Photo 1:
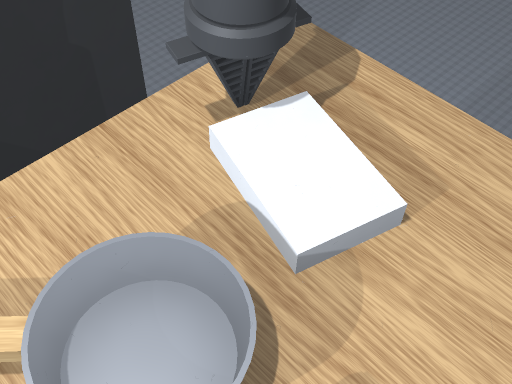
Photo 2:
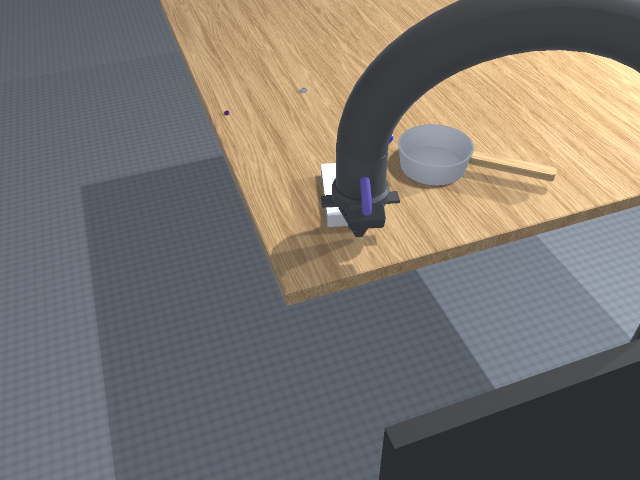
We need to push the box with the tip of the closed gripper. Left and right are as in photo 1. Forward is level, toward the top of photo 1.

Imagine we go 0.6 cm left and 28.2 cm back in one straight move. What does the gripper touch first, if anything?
The box
